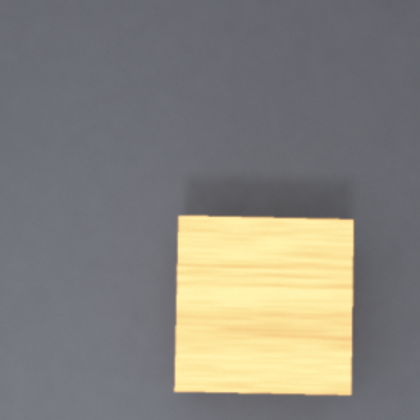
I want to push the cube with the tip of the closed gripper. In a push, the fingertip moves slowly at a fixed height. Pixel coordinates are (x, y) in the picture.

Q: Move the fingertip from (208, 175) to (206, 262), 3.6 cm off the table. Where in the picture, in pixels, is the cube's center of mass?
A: (260, 309)

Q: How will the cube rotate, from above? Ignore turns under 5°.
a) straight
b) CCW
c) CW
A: b
